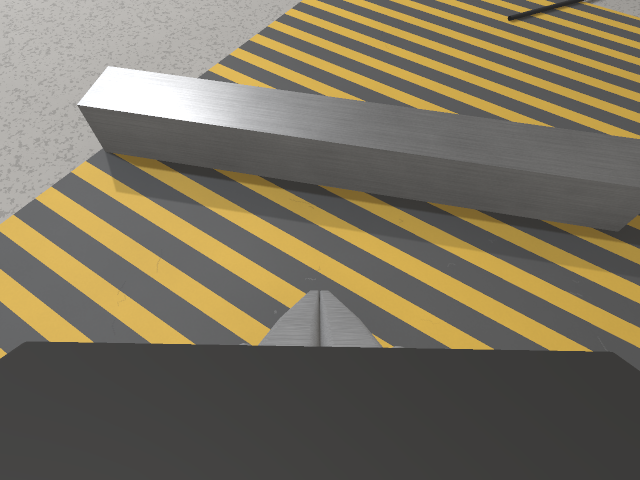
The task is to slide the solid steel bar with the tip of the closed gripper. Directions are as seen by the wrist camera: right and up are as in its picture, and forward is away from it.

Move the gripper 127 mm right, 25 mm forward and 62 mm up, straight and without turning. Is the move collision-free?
No.
